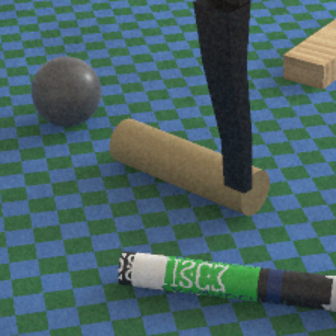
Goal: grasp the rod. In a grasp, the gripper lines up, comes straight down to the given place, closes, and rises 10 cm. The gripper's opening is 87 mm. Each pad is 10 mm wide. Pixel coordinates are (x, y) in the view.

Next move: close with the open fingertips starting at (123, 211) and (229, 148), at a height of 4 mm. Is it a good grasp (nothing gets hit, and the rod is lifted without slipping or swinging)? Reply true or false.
true
